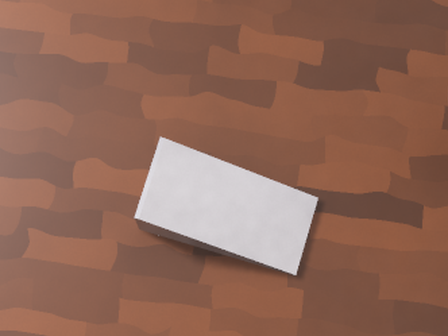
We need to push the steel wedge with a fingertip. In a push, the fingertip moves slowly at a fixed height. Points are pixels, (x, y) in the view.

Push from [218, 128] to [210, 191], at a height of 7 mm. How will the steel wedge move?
It slides along with almost no turn.
